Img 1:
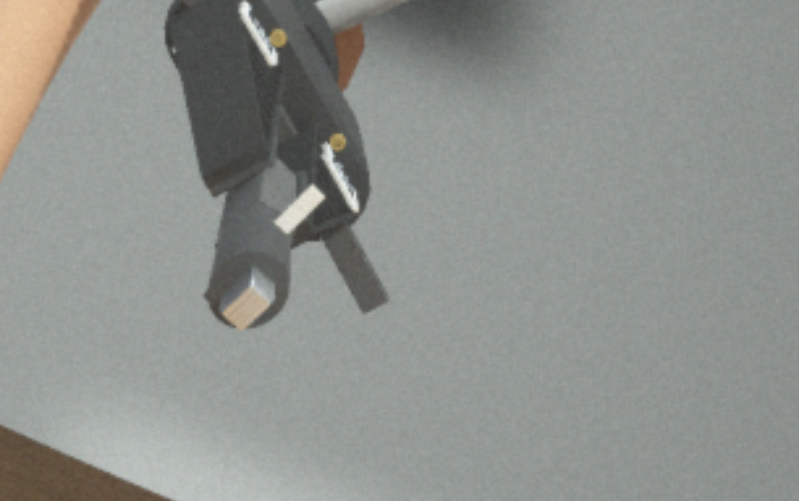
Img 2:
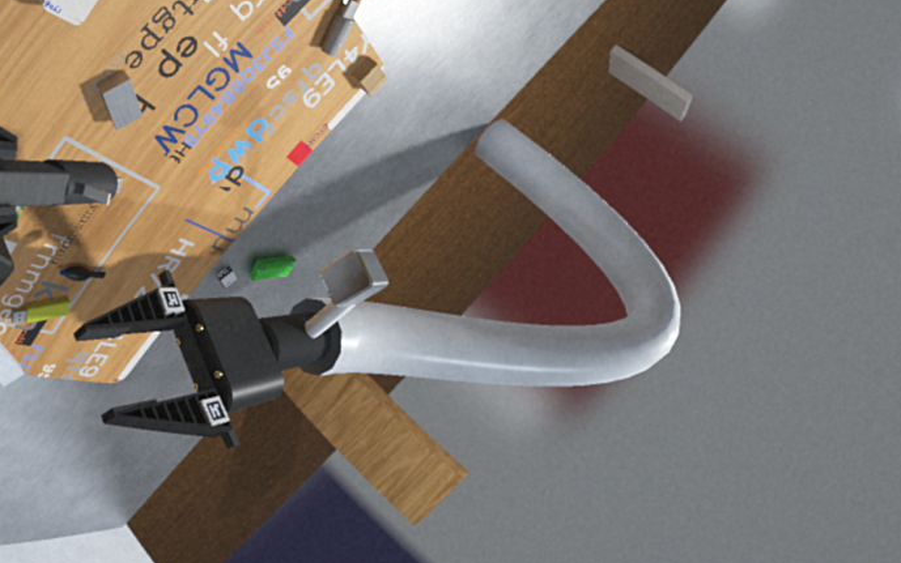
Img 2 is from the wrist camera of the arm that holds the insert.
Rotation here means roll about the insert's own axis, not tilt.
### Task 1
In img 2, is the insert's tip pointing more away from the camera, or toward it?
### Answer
away
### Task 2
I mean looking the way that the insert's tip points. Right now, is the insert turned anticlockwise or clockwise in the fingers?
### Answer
clockwise
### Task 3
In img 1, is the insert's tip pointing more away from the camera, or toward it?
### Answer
toward
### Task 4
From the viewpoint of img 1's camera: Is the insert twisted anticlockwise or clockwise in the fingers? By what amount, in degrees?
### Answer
17 degrees anticlockwise
